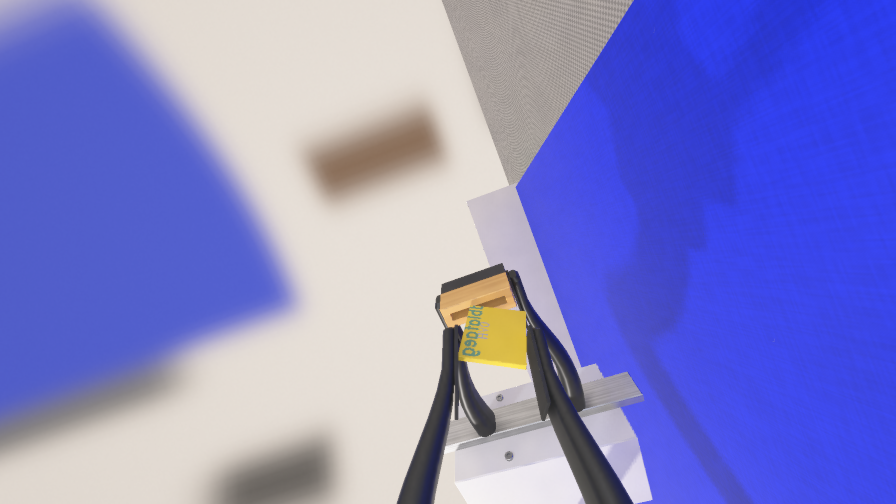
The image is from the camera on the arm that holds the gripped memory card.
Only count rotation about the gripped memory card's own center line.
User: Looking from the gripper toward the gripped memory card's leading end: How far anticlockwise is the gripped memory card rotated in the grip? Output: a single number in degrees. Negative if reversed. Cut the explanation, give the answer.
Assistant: 0.2
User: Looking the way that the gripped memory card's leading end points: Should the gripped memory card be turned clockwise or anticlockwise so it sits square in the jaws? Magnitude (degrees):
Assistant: 0.2° clockwise
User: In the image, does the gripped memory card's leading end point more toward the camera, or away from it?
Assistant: away
